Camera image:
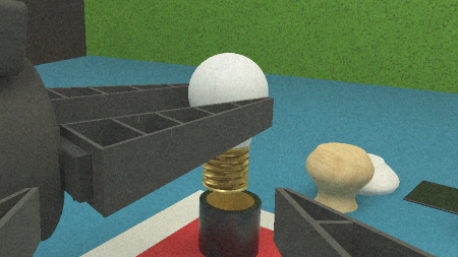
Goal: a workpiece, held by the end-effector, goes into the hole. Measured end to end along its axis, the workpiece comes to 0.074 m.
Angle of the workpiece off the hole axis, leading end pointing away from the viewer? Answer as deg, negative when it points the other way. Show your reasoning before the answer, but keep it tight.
If it were straight, the workpiece would be seen about 66° from end-on
It's seen about 68° from end-on
Its upper end leans 68 - 66 = 2° away from the viewer, so its leading end points toward the viewer
Answer: -2
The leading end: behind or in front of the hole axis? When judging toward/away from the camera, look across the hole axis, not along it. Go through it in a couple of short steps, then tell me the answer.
Leading end at (224, 185), hole at (230, 199)
Gap along the axis ≈ 9.4 mm
Pushed straight in, it lands at (224, 200)
Its miss has a component of 1.5 px toward the viewer
Scale that way ≈ 0.76 px/mm
Offset = 1.5 / 0.76 = 2.0 mm
Answer: In front
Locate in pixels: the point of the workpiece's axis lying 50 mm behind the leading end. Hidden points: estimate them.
(227, 98)
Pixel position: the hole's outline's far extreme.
(230, 189)
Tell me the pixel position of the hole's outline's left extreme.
(206, 198)
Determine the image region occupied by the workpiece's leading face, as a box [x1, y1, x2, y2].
[203, 177, 245, 193]
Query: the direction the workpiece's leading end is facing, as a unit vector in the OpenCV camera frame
[0.01, 0.97, 0.25]
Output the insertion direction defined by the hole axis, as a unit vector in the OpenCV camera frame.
[0.01, 0.96, 0.28]
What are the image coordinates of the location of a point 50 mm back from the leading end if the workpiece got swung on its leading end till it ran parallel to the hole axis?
(227, 99)
